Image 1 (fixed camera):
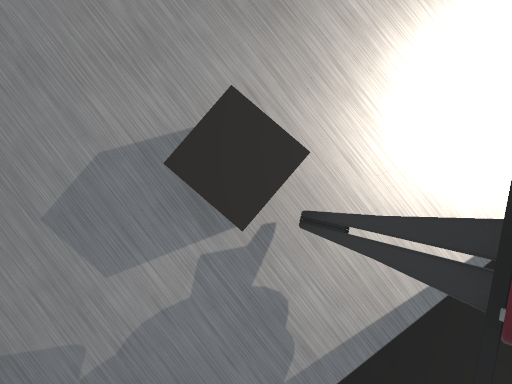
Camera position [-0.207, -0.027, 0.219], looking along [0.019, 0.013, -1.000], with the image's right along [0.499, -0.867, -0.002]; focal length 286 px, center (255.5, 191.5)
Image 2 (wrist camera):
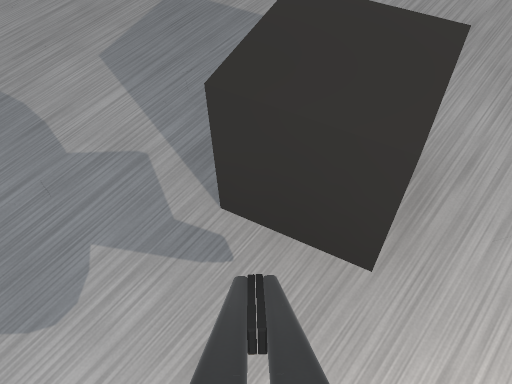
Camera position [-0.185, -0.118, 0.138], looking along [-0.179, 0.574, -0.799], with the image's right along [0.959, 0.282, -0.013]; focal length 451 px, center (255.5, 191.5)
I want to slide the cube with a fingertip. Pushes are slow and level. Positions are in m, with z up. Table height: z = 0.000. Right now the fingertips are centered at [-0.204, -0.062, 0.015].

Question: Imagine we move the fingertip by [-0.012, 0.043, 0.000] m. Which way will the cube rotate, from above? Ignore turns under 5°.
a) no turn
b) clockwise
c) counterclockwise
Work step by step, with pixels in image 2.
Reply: The push goes from [255, 283] to [258, 168].
In image 2, it goes mostly up.
The center of mass is at [332, 126]. Projected to the push's height, it's at [327, 153].
The push's line passes left of the center of mass.
Pushing up, left of the center of mass, turns it clockwise.
Answer: b

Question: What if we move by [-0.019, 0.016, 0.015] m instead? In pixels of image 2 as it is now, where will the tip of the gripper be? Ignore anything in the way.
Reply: [208, 196]

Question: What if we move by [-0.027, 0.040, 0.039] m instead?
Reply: [202, 75]
